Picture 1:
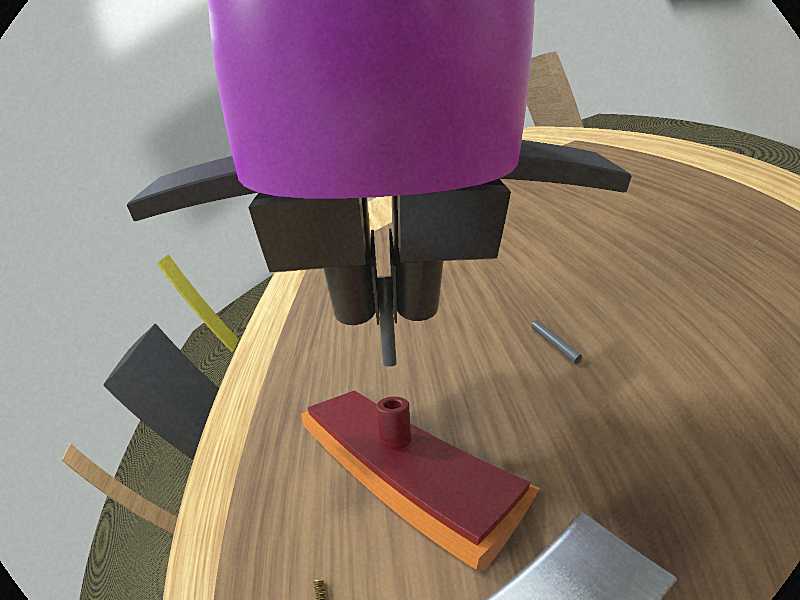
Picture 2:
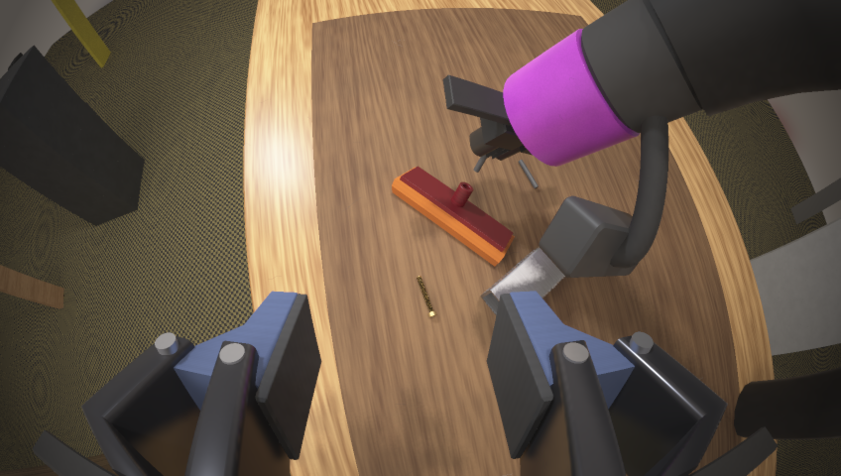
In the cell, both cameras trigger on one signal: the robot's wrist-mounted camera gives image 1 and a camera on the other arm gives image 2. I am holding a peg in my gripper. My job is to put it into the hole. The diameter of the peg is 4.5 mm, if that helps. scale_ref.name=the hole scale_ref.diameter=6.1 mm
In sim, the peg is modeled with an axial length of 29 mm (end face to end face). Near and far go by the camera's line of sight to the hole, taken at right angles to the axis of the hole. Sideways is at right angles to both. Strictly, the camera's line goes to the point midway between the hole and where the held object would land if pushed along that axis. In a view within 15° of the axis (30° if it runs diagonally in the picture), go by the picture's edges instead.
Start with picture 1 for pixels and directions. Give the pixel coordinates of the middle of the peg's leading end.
(389, 364)

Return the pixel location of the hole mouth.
(392, 403)

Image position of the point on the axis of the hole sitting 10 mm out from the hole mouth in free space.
(390, 378)

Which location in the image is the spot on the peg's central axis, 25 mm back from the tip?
(384, 289)

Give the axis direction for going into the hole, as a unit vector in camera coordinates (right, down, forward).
[0.05, 0.98, 0.18]

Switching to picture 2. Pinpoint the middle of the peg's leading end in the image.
(476, 170)

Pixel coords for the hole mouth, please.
(466, 186)

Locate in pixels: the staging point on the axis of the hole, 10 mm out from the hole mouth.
(472, 176)

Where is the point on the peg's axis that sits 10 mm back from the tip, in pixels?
(482, 159)

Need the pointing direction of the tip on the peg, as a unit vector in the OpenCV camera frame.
[-0.35, 0.69, 0.63]

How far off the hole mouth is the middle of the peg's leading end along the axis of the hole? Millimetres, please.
15.5 mm

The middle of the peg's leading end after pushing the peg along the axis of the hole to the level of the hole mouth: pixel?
(466, 186)

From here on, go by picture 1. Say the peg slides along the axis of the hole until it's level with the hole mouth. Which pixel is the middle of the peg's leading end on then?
(392, 403)
